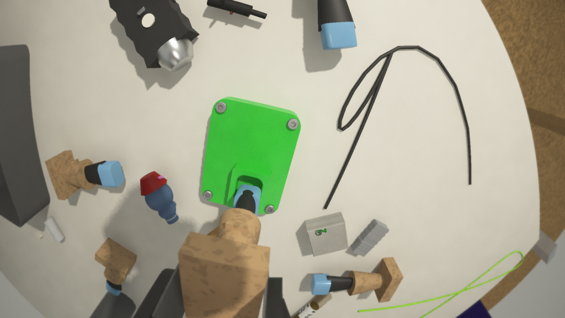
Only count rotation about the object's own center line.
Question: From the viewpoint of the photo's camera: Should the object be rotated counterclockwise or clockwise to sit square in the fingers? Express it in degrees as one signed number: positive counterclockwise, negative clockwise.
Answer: 10.5
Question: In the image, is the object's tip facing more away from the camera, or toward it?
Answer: Away
